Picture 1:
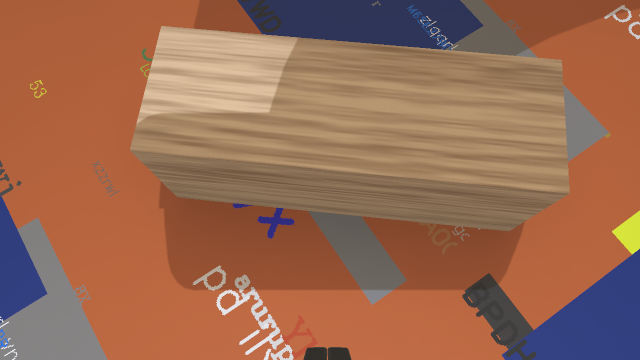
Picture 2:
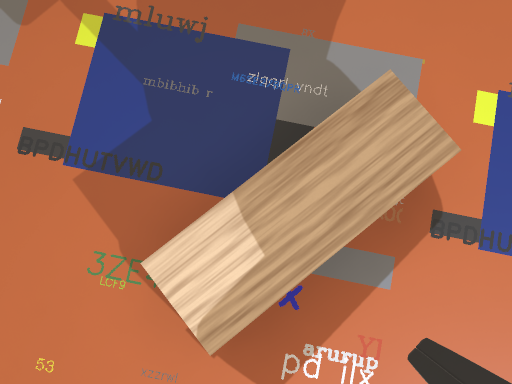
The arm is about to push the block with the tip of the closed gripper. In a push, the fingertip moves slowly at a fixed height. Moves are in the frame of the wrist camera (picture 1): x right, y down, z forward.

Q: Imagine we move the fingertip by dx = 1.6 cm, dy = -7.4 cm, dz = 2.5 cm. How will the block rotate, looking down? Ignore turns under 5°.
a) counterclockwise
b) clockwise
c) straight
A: a

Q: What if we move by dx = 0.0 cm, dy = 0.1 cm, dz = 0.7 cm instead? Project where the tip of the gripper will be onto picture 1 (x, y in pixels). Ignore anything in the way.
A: [327, 350]

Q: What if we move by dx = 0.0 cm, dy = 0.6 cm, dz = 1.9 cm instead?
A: [326, 354]

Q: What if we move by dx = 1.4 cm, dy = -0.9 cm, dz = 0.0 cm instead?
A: [371, 327]
